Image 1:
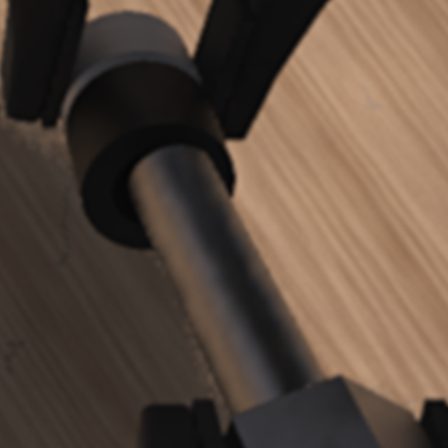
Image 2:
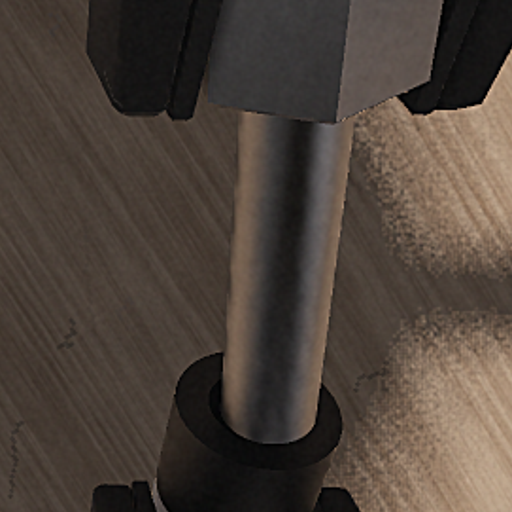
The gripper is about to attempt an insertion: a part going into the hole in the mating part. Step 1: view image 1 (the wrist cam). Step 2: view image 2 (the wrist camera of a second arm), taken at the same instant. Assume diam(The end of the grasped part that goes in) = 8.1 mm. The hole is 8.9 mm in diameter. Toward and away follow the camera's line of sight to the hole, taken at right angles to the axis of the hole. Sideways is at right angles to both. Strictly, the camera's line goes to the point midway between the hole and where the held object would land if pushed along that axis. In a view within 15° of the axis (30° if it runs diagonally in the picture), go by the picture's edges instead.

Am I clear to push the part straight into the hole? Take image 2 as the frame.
No. Tilt the part's back end 8° right, pivoting on its tip. Shift the part 1 mm left and 2 mm away from the camera. Then guide it straight in.
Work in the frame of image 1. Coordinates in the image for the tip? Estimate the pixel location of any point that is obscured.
(169, 176)
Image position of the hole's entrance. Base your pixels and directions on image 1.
(158, 188)
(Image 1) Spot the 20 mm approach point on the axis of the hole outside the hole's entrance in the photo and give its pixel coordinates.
(201, 323)
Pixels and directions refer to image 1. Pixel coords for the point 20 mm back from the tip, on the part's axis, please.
(241, 323)
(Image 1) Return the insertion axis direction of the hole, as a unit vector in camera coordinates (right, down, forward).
[-0.03, -0.57, 0.82]
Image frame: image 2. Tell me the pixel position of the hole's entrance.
(257, 407)
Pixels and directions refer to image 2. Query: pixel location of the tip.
(267, 415)
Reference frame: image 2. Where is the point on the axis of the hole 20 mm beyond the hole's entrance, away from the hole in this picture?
(310, 233)
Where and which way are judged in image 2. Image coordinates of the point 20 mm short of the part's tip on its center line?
(284, 230)
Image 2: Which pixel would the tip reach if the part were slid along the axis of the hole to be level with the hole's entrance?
(263, 428)
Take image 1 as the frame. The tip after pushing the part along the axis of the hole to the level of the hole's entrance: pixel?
(165, 166)
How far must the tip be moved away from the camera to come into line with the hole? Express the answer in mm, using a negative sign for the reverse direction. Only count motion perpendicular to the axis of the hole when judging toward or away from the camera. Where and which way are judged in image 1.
2
